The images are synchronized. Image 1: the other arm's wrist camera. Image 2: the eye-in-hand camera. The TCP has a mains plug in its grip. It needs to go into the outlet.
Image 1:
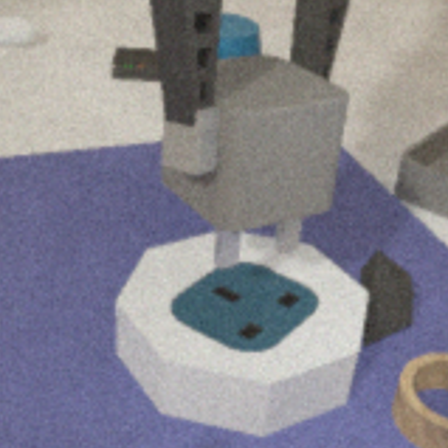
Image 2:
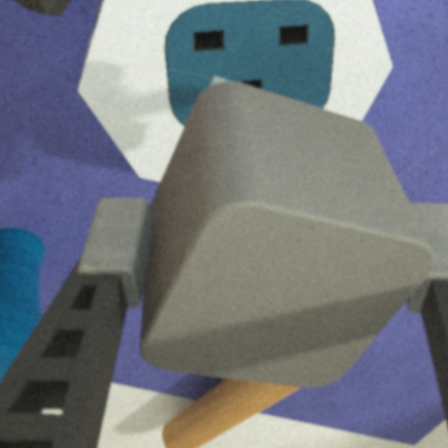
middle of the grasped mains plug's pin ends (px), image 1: (240, 243)
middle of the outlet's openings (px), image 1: (245, 303)
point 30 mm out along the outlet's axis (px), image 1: (254, 222)
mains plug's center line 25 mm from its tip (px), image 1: (247, 168)
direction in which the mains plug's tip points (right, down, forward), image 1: [-0.05, 0.80, 0.60]
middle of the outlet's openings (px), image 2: (251, 70)
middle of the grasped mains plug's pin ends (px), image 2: (251, 130)
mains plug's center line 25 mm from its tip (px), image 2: (264, 202)
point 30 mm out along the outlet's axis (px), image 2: (273, 134)
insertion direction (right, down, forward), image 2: [-0.17, -0.51, 0.84]
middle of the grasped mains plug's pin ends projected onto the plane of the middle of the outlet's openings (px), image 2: (240, 92)
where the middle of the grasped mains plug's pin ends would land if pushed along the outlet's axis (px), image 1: (235, 291)
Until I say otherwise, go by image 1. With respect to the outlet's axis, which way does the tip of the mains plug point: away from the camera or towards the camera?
towards
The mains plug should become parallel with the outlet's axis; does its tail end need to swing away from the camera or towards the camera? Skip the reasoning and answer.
towards
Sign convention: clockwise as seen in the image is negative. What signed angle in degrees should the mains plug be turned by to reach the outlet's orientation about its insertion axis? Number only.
23
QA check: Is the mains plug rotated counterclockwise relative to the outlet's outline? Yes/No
No
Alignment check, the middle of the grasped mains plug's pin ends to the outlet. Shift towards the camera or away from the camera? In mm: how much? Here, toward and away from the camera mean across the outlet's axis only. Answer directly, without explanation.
6 mm towards
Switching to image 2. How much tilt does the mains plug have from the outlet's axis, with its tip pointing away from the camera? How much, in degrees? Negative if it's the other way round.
-1
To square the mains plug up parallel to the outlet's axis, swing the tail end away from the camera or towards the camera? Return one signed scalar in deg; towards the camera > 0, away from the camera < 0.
1
